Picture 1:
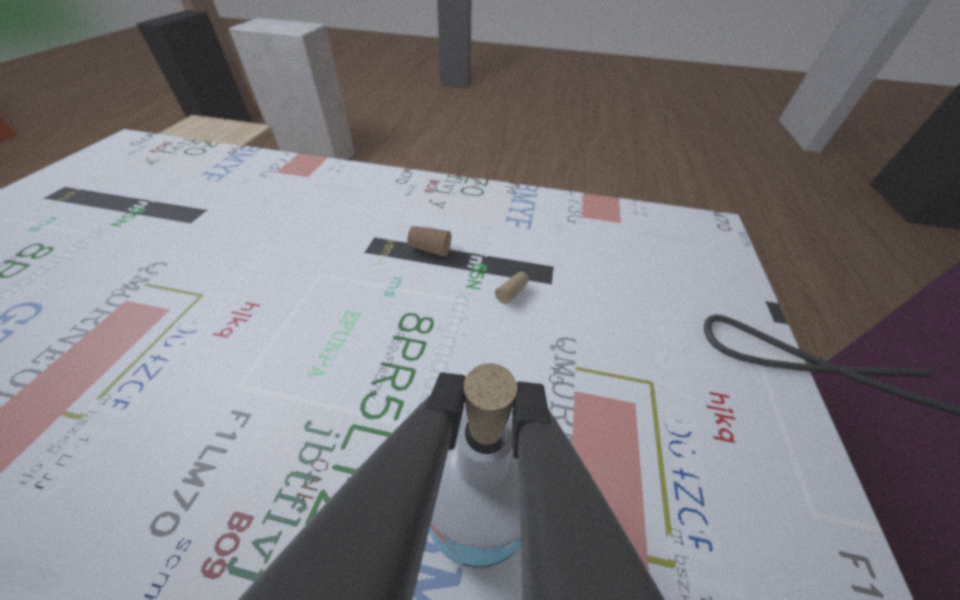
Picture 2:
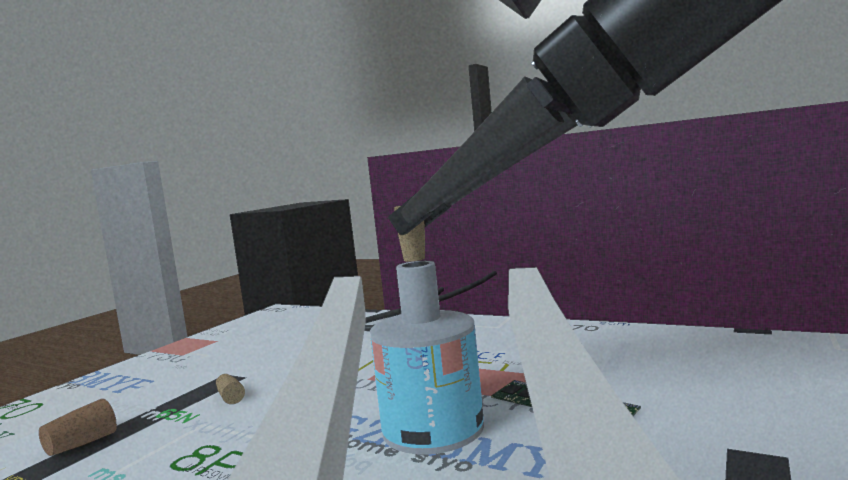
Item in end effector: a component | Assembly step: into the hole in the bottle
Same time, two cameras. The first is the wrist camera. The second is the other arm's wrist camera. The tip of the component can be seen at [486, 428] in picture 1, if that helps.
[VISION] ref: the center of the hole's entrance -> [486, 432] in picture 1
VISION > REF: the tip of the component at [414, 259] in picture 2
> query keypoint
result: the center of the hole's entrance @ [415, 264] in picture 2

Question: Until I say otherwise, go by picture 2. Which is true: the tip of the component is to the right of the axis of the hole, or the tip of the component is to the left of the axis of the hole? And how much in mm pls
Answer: 0 mm
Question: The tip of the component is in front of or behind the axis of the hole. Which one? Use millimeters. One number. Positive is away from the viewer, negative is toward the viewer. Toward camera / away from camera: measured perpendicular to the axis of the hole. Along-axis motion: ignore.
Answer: 0
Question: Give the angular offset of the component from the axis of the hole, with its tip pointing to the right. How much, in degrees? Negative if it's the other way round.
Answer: 0
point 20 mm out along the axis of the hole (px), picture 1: [488, 409]
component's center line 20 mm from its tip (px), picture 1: [488, 404]
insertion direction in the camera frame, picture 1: [-0.03, 0.67, 0.74]
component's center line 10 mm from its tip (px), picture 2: [412, 243]
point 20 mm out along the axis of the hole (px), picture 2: [412, 232]
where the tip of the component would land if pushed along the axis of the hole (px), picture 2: [415, 264]
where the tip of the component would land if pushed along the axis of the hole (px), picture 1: [486, 431]
